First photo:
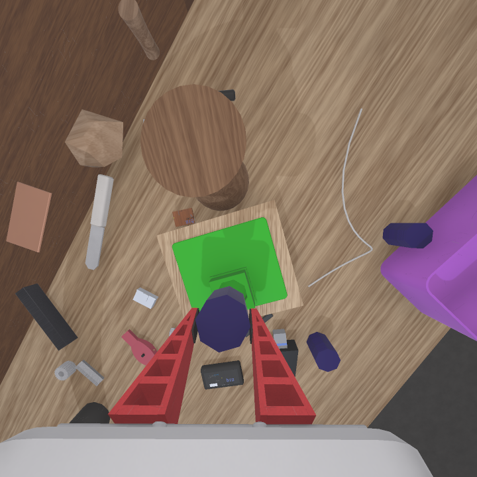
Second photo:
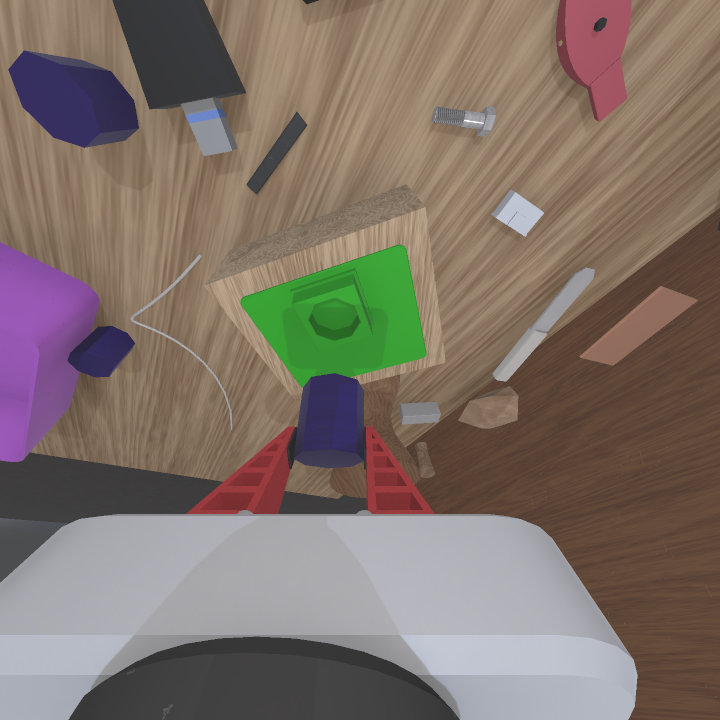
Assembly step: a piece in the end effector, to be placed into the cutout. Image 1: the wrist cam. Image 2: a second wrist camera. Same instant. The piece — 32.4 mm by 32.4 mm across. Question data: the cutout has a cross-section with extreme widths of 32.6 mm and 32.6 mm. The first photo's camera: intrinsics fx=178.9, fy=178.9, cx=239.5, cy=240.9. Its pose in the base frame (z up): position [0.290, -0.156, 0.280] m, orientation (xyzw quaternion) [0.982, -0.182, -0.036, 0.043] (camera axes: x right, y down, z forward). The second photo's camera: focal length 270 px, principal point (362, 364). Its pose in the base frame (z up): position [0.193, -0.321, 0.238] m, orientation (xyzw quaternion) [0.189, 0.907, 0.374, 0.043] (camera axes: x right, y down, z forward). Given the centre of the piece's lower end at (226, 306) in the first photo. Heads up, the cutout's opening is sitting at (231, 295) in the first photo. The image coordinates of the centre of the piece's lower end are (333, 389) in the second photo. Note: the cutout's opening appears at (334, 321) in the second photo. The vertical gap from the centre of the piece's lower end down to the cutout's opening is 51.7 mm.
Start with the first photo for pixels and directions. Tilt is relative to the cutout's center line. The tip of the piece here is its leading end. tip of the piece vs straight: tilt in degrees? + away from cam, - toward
+12°

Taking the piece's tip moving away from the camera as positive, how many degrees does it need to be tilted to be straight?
-12°

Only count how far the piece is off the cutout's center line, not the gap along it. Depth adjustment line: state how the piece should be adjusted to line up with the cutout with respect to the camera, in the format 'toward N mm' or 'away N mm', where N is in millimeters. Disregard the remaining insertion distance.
away 11 mm

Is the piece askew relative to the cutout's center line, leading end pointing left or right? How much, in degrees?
1 deg left

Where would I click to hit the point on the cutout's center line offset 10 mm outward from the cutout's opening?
(231, 298)

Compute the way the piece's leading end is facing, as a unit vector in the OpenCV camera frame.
[-0.01, 0.11, 0.99]

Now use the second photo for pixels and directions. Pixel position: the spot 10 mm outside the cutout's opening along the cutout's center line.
(334, 330)

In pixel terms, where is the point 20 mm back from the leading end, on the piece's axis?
(331, 422)

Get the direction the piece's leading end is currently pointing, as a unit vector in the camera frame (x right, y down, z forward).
[0.00, -0.83, 0.56]

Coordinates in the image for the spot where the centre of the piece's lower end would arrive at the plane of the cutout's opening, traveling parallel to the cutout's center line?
(334, 334)

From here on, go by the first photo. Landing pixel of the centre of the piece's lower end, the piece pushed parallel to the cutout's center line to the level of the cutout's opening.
(232, 285)

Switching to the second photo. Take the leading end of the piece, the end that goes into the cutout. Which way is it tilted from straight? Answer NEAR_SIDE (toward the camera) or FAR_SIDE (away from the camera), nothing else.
NEAR_SIDE

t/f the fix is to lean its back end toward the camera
true
